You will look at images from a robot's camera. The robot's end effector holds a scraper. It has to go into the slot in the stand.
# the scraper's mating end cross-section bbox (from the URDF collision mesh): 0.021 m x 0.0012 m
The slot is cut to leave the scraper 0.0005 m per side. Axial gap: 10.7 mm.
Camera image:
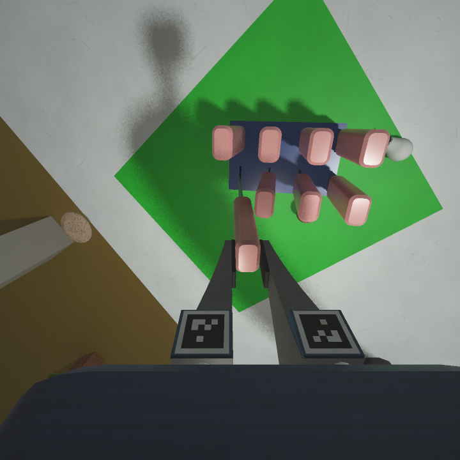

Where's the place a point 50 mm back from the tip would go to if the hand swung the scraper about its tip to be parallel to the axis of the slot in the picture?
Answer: [231, 194]
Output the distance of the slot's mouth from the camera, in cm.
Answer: 27.7 cm
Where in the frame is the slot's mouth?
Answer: [240, 175]
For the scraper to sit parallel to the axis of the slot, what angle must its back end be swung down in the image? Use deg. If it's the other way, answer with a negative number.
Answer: -5
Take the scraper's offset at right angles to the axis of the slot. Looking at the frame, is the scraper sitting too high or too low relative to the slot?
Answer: Too low
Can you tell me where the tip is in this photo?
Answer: [239, 182]
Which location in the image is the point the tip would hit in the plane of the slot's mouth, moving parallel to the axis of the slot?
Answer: [240, 180]
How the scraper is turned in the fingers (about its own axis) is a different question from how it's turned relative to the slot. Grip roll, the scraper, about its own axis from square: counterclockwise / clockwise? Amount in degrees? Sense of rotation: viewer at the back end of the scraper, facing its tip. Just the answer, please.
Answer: 0°
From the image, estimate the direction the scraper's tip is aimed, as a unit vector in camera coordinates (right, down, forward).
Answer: [0.00, -0.48, 0.88]
